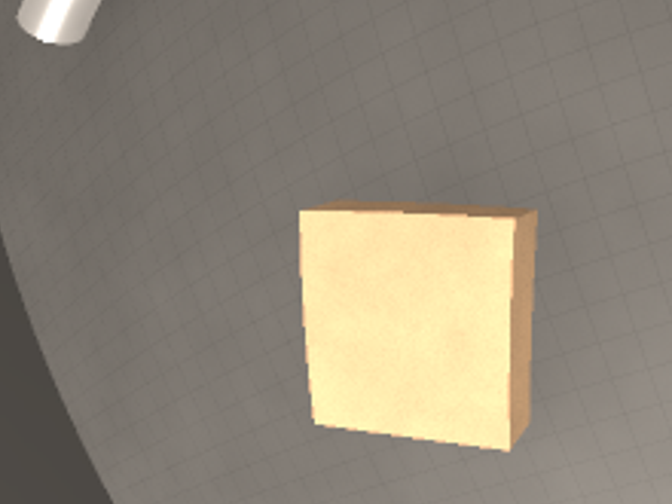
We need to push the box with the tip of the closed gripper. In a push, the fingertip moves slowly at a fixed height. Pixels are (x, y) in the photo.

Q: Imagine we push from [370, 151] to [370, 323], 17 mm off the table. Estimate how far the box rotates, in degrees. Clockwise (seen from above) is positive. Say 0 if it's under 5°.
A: -24

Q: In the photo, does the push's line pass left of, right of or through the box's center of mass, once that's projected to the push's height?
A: Left of it

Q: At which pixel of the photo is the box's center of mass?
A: [415, 319]

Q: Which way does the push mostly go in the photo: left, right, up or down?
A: down
